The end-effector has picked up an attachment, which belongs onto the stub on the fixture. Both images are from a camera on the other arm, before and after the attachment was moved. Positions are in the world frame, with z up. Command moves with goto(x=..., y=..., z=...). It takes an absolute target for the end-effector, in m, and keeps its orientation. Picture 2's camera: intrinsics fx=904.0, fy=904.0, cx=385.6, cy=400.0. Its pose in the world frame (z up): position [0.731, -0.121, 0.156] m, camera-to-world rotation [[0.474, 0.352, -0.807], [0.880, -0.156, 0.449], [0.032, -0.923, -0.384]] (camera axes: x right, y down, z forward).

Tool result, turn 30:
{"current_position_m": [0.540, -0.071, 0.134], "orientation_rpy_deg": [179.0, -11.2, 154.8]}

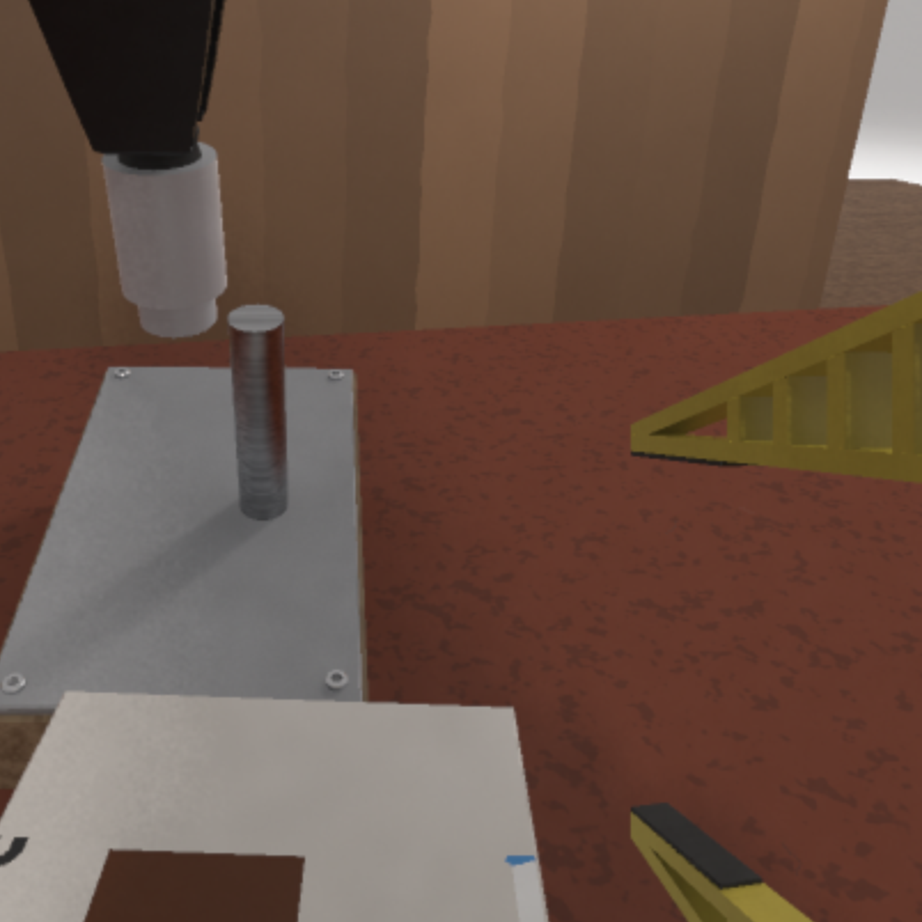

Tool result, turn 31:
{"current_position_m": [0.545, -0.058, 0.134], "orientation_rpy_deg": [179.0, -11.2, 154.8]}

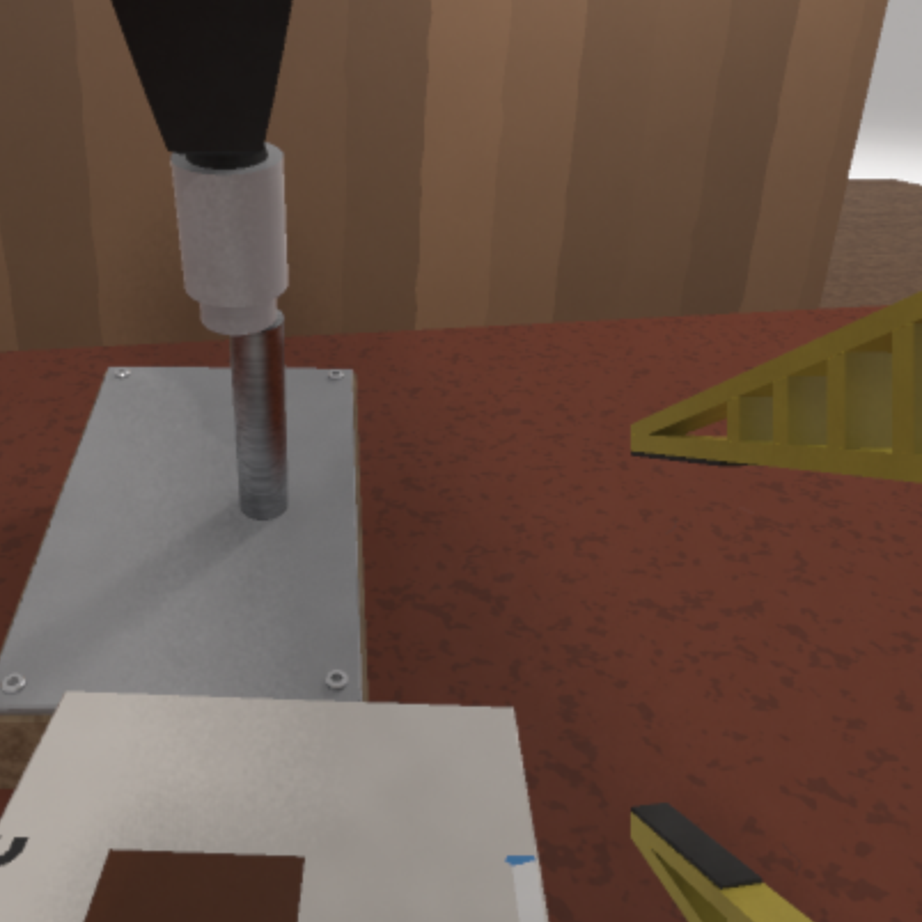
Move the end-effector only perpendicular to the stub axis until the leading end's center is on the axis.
goto(x=0.546, y=-0.054, z=0.134)

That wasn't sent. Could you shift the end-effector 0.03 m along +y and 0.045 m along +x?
goto(x=0.590, y=-0.028, z=0.134)
